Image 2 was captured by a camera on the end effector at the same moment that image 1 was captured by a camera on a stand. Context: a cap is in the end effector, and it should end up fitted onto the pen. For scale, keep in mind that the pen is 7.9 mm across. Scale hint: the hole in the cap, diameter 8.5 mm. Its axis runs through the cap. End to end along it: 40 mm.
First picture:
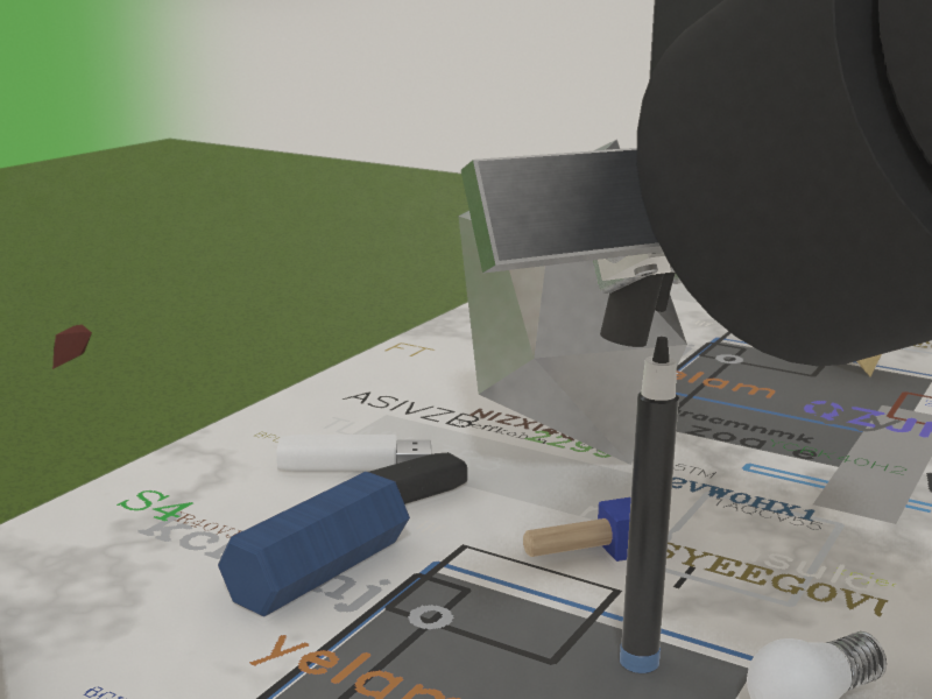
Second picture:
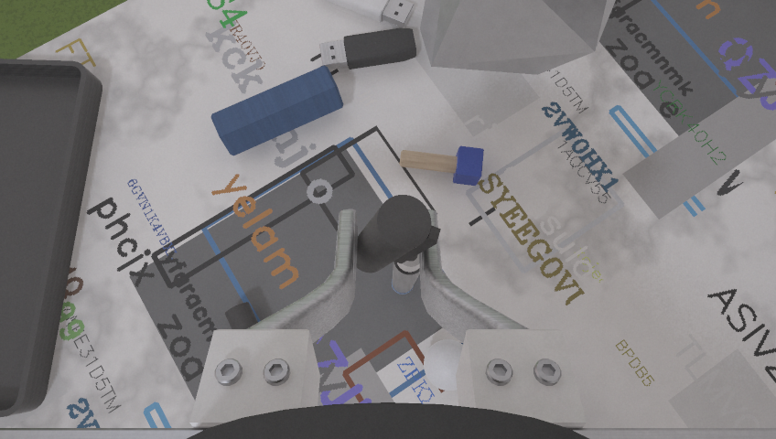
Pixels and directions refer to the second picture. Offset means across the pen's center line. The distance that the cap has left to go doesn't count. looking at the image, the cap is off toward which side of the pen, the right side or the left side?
the left side

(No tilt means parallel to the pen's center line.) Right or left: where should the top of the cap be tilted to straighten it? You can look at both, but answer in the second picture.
left

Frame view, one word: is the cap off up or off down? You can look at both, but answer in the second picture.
down

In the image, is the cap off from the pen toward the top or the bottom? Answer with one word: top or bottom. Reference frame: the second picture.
bottom

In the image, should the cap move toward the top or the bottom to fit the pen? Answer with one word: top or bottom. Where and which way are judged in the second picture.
top
